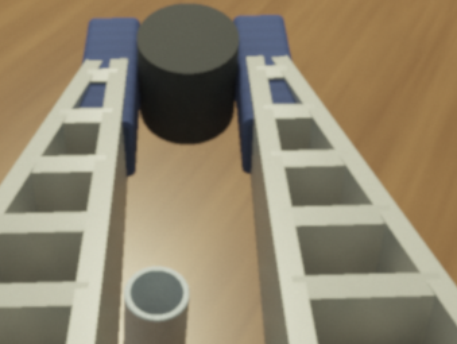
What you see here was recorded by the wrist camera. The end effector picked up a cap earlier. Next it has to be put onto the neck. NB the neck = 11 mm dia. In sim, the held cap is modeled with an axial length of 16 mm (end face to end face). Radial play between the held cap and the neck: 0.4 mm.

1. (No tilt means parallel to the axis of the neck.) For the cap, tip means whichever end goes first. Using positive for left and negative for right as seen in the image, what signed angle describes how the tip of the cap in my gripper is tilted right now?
-2°
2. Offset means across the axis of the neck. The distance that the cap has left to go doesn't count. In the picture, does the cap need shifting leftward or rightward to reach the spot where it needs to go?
It needs shifting leftward.
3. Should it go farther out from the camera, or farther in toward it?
Farther in toward the camera, 7.5 mm.
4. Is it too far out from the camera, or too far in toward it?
Too far out from the camera, 7.5 mm.
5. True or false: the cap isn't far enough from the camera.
False
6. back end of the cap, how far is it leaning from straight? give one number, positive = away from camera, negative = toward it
-10°
